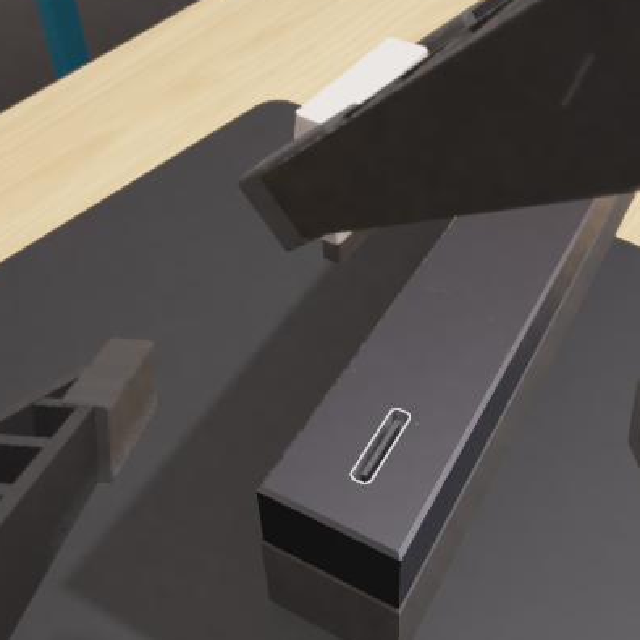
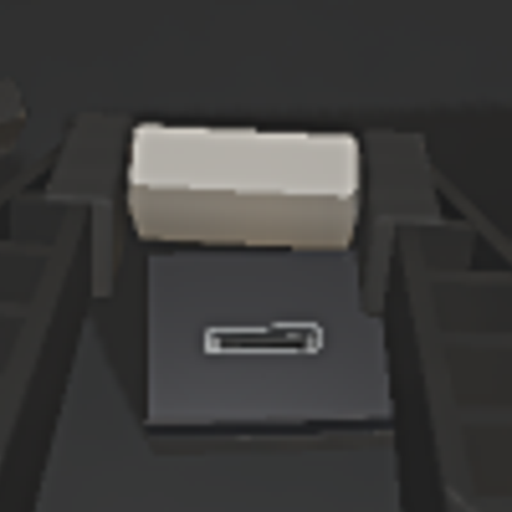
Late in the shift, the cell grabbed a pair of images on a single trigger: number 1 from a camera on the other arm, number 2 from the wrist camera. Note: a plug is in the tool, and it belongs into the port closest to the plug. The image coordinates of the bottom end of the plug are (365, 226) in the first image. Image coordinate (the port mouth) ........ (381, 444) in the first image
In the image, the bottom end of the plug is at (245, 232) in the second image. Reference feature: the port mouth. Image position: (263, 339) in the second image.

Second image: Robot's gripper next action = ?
Roll the plug 5 degrees anticlockwise, as seen from its top. Move the plug 5.6 mm to the right and 0.8 mm toward the bottom of the picture. Then slide it straight in.
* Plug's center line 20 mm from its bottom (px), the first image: (364, 133)
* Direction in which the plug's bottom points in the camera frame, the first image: [0.04, 0.73, 0.68]
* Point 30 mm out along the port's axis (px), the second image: (270, 303)
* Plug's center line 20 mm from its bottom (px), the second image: (244, 188)
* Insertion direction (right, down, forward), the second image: [0.05, 0.49, 0.87]
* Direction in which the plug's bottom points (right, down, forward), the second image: [0.08, 0.47, 0.88]
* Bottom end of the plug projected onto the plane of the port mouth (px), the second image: (235, 336)
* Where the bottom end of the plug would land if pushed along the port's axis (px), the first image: (367, 461)

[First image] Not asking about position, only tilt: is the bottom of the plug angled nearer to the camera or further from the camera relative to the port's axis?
Further

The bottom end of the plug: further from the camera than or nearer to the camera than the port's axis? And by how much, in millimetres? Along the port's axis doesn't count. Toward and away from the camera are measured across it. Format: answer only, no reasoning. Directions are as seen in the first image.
4.6 mm nearer

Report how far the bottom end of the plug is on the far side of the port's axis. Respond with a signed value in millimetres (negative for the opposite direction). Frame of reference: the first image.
-4.6
